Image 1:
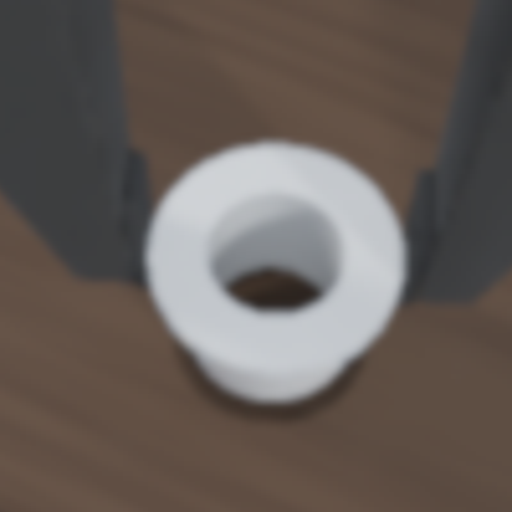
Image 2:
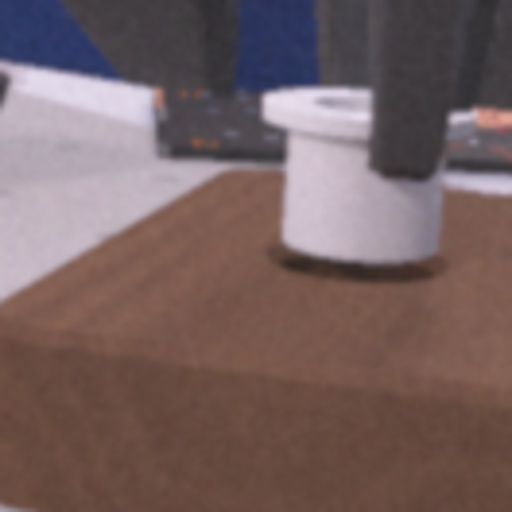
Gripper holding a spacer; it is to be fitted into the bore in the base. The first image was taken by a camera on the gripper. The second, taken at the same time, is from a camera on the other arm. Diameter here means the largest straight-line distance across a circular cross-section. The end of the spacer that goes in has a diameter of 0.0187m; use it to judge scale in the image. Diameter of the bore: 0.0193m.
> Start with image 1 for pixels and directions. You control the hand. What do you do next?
It's lined up and straight, so push it straight in.
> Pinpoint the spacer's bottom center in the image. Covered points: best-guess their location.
(271, 321)
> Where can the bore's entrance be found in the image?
(270, 330)
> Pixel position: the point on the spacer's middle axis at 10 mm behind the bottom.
(274, 282)
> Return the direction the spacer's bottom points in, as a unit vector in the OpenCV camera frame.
[-0.02, 0.34, 0.94]
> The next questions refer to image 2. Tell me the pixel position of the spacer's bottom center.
(360, 242)
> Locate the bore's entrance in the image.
(357, 259)
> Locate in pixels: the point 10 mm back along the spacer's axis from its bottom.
(366, 161)
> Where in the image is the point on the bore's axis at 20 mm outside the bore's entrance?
(370, 94)
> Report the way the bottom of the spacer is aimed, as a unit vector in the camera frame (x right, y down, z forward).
[-0.07, 0.97, 0.24]
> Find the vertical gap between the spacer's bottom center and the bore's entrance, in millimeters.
2
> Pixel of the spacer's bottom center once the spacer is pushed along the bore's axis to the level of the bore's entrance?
(358, 259)
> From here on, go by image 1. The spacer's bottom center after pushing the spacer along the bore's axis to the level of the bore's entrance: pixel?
(271, 329)
